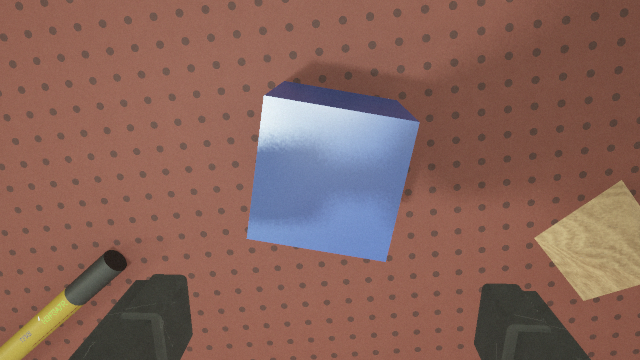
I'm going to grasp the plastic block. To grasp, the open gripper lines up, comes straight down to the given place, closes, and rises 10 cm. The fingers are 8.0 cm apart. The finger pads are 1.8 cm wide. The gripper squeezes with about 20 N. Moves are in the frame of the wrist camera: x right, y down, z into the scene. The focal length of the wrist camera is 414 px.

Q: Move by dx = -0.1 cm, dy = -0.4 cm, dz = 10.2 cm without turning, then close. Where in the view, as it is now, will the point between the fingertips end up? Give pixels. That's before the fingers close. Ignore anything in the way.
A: [325, 241]

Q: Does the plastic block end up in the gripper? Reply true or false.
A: false
